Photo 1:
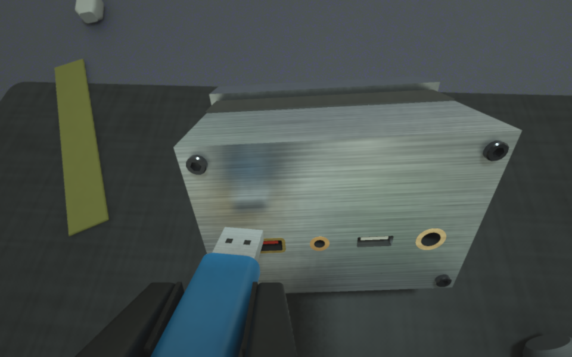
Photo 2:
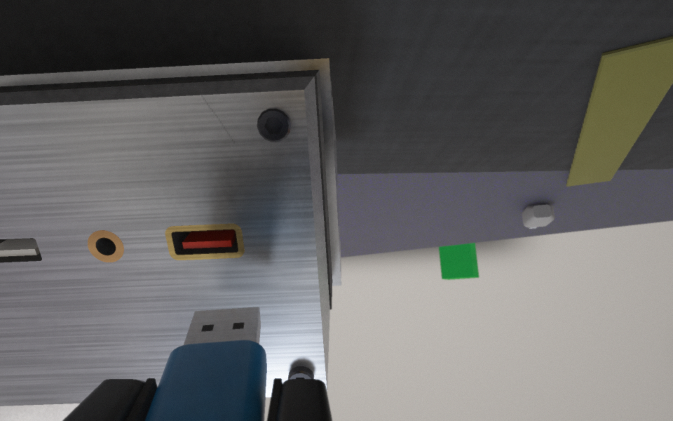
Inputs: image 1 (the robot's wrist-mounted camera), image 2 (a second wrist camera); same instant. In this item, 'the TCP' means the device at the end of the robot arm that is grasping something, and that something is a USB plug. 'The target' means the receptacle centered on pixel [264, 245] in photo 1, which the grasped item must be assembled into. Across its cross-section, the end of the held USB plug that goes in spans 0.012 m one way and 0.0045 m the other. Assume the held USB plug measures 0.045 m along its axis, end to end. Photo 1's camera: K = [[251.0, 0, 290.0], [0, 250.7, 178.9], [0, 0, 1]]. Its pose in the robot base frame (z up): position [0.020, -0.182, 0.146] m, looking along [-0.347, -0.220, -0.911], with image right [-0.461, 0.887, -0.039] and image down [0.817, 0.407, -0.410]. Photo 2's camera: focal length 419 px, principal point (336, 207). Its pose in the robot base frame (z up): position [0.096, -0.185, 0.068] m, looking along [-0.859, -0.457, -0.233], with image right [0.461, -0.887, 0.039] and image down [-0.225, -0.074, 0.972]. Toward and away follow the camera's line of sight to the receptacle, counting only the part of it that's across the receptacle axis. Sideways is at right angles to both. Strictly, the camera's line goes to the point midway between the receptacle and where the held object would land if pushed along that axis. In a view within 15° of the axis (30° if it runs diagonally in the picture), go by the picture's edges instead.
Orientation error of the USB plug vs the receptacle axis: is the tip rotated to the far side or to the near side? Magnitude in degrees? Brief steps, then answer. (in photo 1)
Tip at (244, 233)
30 mm back along its center line: (204, 334)
If it were straight, that would be at (222, 335)
The difference has a component of 2.1 px to the far side
At about 2.56 px/mm, that's 2.1 / 2.56 = 0.8 mm
Its back end leans asin(0.8 / 30) = 2° that way, so its tip points to the near side
Answer: near side, 2°

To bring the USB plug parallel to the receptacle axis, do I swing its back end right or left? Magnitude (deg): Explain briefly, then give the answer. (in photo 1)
Tip at (244, 233)
30 mm back along its center line: (204, 334)
If it were straight, that would be at (222, 335)
The difference has a component of 17.5 px left
At about 4.93 px/mm, that's 17.5 / 4.93 = 3.5 mm
Its back end leans asin(3.5 / 30) = 7° that way, so its tip points right
Answer: right, 7°

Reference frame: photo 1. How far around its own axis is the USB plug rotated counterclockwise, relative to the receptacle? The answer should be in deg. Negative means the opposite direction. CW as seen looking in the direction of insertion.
-3

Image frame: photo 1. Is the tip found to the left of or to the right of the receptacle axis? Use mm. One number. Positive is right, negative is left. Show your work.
Tip at (244, 233), receptacle at (264, 245)
Gap along the axis ≈ 7.0 mm
Pushed straight in, it lands at (247, 218)
Its miss has a component of 21.2 px left
Scale that way ≈ 2.91 px/mm
Offset = 21.2 / 2.91 = 7.3 mm
Answer: -7.3

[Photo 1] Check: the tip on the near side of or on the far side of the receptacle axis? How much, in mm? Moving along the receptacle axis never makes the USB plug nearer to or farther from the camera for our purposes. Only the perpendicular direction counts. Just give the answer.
near side, 11.4 mm

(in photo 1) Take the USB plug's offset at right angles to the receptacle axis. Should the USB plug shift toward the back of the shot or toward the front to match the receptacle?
Toward the back

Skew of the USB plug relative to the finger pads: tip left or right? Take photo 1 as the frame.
right

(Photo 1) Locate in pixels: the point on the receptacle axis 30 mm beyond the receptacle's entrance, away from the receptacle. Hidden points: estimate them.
(255, 333)

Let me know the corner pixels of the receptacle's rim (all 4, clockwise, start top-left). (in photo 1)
(246, 241), (281, 240), (282, 250), (248, 251)

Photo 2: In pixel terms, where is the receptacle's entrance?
(205, 242)

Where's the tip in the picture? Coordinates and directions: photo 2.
(228, 318)

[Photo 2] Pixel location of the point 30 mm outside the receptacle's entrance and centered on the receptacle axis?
(135, 345)

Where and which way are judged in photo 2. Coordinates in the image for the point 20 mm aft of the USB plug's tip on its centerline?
(211, 400)

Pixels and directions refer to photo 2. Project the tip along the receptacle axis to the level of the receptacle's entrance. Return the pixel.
(236, 297)

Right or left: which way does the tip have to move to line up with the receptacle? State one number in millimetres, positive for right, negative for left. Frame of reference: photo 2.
-10.5

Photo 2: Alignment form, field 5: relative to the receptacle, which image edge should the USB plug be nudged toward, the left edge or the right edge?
Left edge
